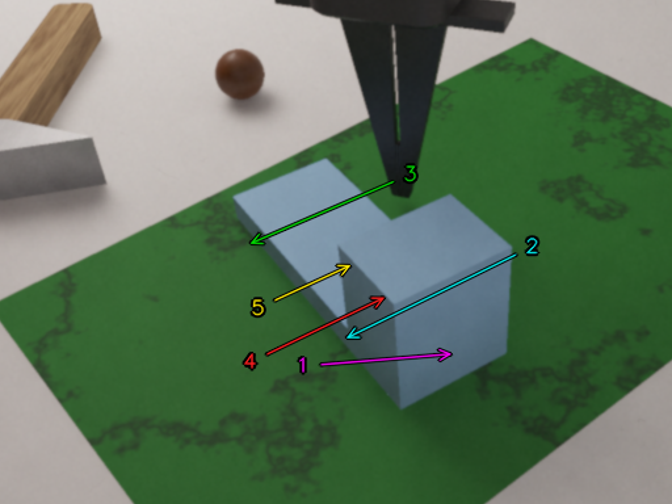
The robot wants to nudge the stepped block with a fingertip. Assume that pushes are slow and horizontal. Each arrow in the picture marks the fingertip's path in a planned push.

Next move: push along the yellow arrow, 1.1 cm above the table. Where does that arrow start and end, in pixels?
From (274, 300) to (349, 266)

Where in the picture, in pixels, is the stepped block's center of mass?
(388, 278)

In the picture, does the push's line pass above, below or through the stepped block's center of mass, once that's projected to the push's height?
Above it

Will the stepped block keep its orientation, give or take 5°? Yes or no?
No
